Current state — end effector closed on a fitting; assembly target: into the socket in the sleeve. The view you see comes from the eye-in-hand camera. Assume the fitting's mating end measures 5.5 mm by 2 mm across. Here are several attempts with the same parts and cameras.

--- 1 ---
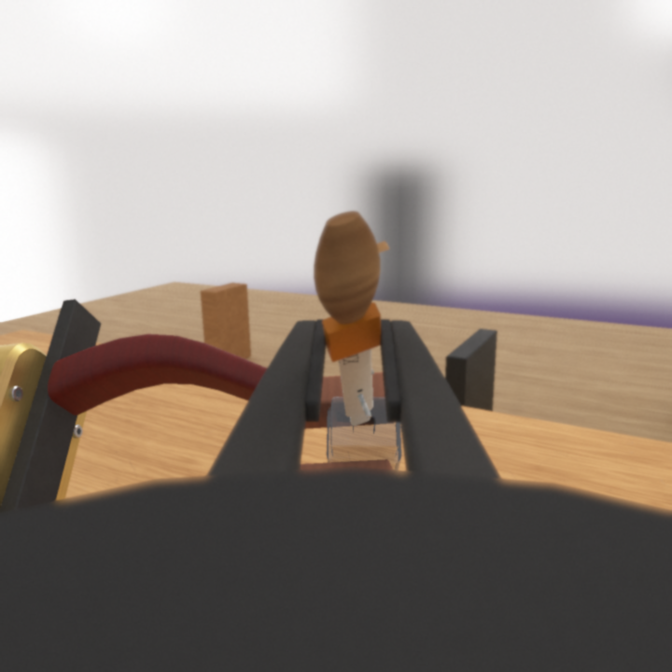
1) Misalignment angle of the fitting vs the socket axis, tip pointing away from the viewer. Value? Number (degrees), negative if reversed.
0

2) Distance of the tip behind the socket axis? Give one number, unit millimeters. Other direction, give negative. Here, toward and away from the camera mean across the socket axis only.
-0.5

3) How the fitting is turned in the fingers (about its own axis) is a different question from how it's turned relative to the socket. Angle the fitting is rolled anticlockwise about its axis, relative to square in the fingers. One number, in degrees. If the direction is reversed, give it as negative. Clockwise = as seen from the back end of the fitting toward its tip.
21
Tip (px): (360, 420)

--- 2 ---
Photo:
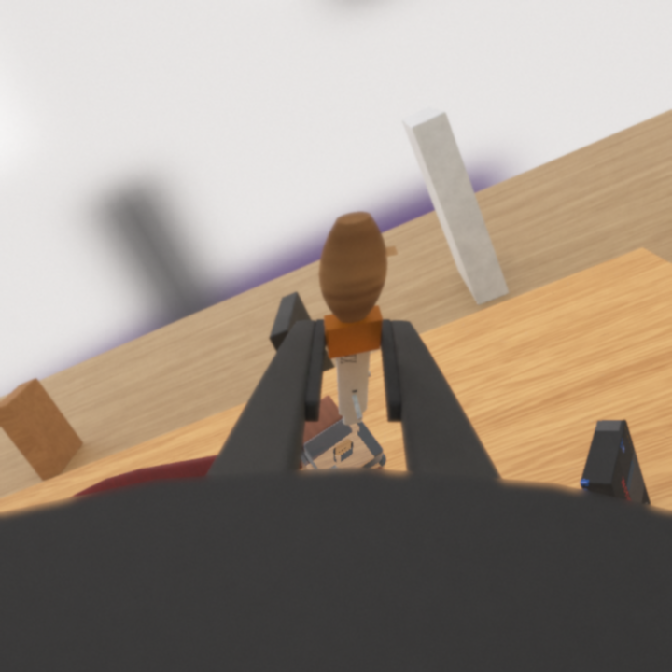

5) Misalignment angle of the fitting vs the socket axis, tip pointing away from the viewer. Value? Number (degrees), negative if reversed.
-2

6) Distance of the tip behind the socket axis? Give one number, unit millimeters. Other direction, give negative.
4.3

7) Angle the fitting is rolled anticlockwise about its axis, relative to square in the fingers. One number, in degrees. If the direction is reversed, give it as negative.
13
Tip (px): (352, 420)

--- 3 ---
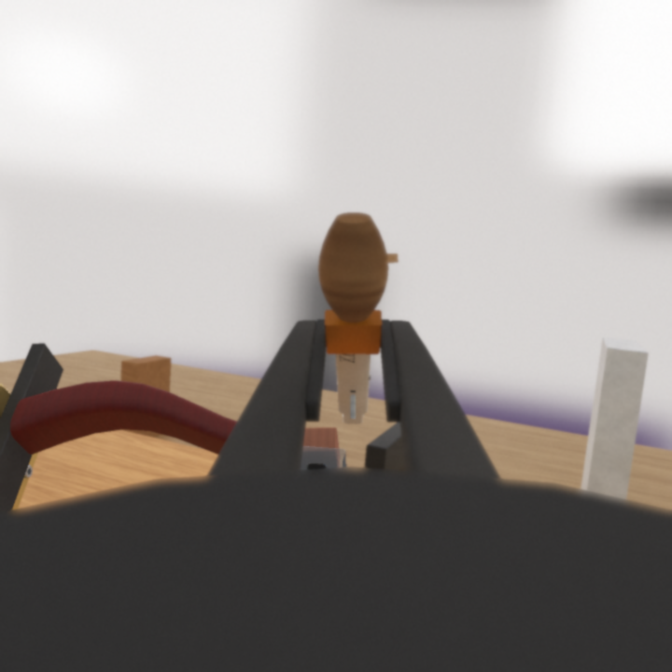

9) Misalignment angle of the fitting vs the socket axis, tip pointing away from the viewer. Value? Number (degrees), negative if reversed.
10

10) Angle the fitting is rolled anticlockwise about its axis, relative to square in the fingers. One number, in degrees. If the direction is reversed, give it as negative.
0
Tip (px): (353, 420)

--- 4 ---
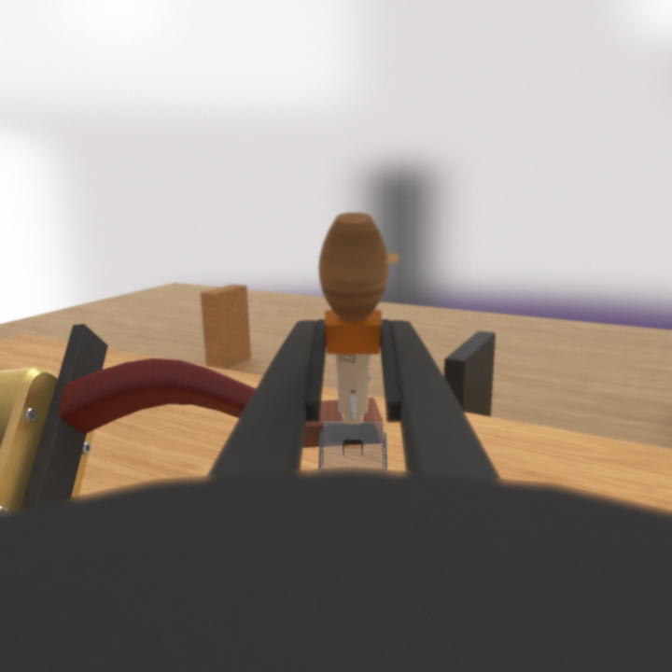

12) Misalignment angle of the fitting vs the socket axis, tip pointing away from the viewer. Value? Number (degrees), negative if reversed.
0

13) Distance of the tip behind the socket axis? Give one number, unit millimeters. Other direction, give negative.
0.0

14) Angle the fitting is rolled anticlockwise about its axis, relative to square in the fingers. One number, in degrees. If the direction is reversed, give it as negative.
0
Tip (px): (353, 420)

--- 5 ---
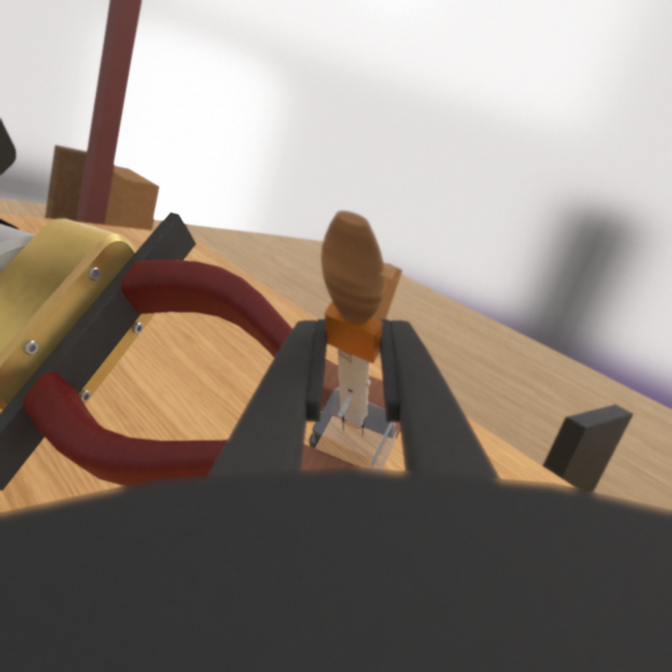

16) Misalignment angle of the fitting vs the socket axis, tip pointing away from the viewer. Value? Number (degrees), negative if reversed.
0

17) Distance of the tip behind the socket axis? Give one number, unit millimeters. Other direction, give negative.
0.3

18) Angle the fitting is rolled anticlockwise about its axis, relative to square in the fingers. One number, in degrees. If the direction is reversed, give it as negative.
-26
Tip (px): (353, 420)

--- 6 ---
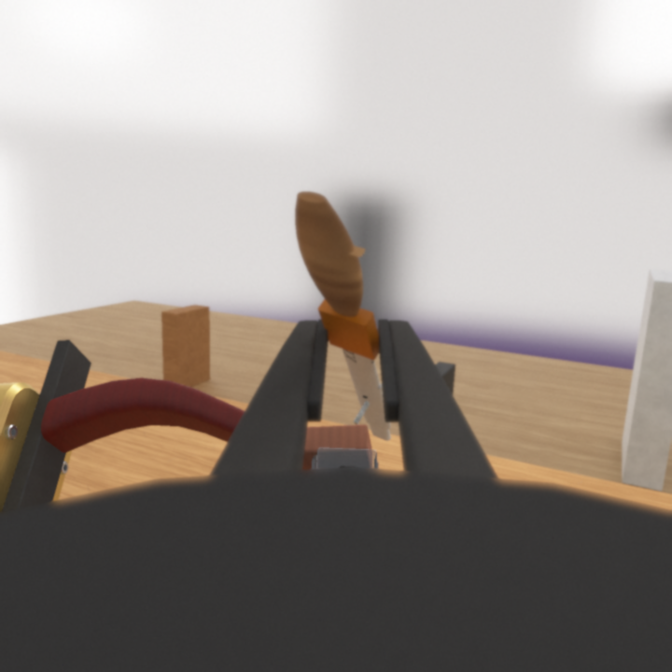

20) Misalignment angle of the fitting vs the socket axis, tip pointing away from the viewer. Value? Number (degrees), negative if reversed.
0

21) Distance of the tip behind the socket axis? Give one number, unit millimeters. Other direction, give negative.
2.6

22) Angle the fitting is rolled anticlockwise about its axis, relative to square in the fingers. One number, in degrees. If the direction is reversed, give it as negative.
-29
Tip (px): (381, 435)
